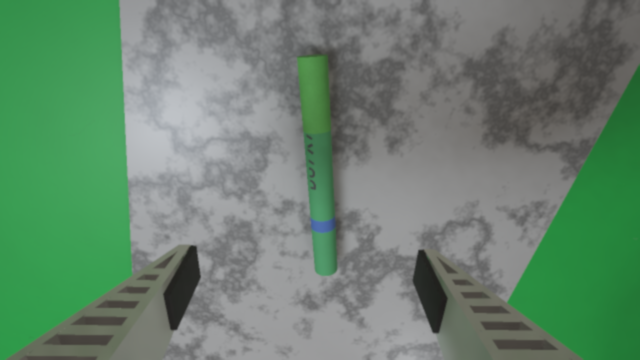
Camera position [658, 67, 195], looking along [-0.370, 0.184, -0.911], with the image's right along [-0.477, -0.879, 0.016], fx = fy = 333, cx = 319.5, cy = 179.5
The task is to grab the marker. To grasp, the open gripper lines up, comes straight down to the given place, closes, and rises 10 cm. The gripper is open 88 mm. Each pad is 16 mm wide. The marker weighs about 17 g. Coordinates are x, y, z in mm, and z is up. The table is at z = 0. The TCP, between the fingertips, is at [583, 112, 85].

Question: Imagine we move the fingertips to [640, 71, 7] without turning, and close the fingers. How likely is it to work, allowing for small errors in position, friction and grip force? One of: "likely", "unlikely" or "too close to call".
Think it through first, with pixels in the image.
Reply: Open fingertips: [242, 62] and [407, 68]
Their height above the table: 7 mm
Way in: clear.
The fingers overlap it by 9 mm from their tips.
Width at the pads: 16 mm
Once gripped, the pads press on it head-on.
Weight: about 17 g
Center of mass: [320, 176], 65 mm horizontally from the middle of where it's gripped
The pads can hold that.
Answer: likely

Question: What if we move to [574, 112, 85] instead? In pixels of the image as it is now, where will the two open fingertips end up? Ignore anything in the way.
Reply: [212, 276] and [422, 280]

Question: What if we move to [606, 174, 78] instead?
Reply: [55, 270] and [260, 273]

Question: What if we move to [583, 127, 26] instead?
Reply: [209, 207] and [362, 210]

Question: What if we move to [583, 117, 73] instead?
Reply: [197, 249] and [396, 253]

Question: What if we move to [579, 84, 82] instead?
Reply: [264, 236] and [480, 240]

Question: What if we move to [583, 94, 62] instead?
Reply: [246, 213] and [436, 218]

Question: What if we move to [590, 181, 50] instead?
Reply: [105, 261] and [272, 264]

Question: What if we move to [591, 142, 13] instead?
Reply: [188, 196] and [332, 199]
